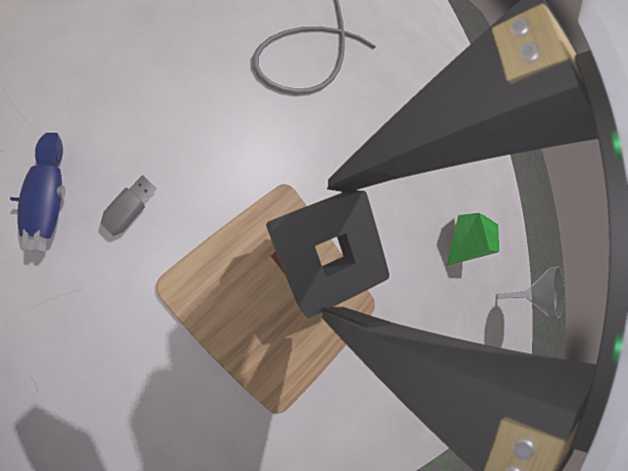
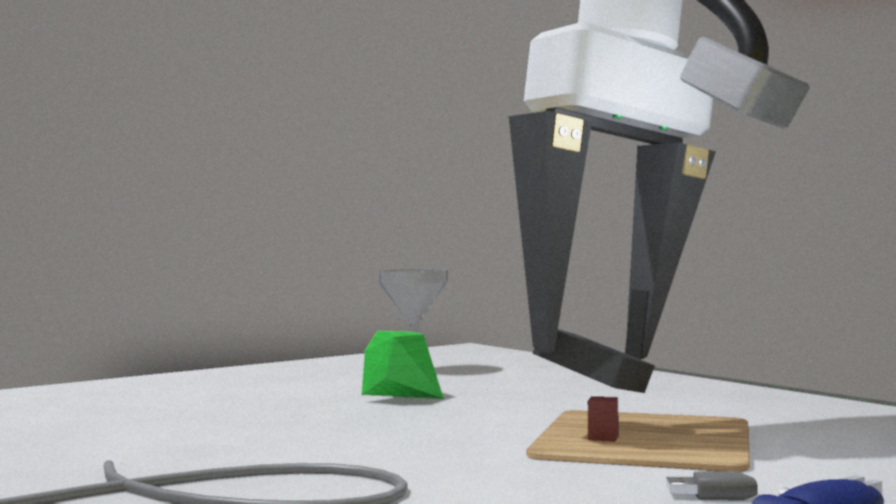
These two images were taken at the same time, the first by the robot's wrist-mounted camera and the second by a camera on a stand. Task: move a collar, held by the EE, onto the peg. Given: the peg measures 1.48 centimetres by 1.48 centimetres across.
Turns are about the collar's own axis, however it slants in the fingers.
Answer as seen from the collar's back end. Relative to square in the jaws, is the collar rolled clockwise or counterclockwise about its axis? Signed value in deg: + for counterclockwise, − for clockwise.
+26
